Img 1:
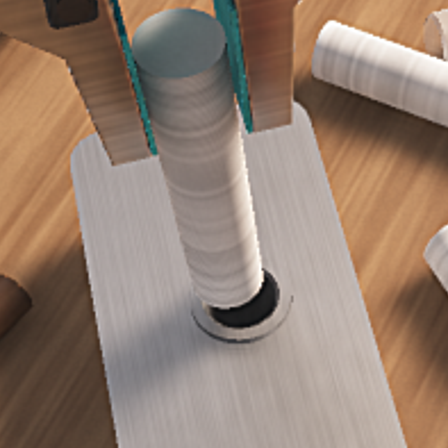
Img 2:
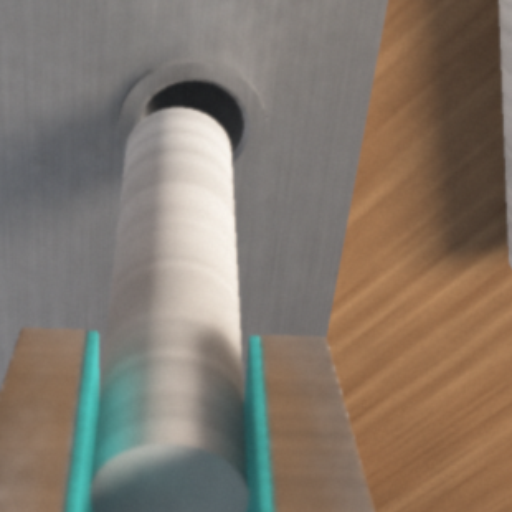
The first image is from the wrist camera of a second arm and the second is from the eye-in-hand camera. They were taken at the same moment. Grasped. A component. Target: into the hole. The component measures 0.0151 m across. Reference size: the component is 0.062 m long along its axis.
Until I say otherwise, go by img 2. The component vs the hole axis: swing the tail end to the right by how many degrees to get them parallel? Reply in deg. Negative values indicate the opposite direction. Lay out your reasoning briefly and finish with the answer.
Leading end at (178, 153)
50 mm back along its center line: (171, 407)
If it were straight, that would be at (175, 409)
The difference has a component of 3.8 px to the left
At about 9.59 px/mm, that's 3.8 / 9.59 = 0.4 mm
Its tail end leans asin(0.4 / 50) = 0° that way
So: 0
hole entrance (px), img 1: (240, 295)
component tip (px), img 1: (227, 277)
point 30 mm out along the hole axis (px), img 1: (224, 205)
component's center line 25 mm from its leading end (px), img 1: (210, 198)
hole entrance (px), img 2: (192, 129)
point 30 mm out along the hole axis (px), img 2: (193, 251)
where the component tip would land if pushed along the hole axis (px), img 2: (178, 128)
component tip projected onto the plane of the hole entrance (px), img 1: (231, 297)
